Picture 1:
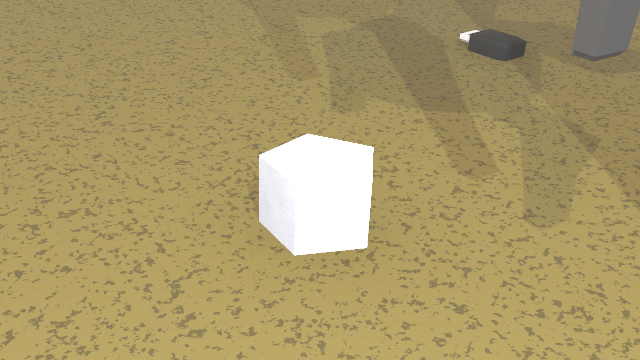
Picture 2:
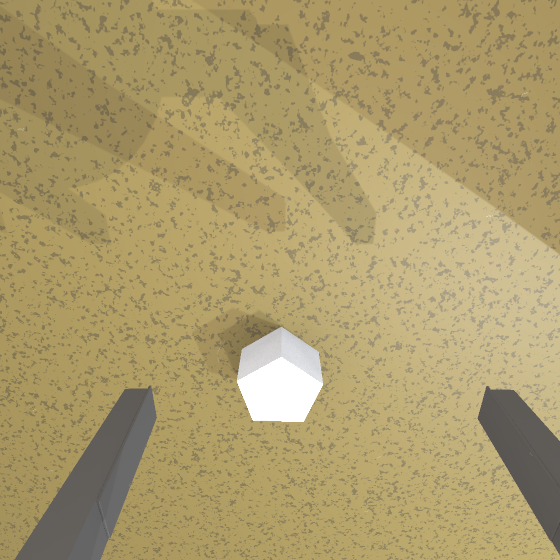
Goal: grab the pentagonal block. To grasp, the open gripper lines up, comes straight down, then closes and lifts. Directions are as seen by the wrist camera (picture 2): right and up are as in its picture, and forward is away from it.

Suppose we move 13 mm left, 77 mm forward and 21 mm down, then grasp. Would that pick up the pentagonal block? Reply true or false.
true

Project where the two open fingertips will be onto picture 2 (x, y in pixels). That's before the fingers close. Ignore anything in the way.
(177, 396) and (378, 397)

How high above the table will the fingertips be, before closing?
13 mm
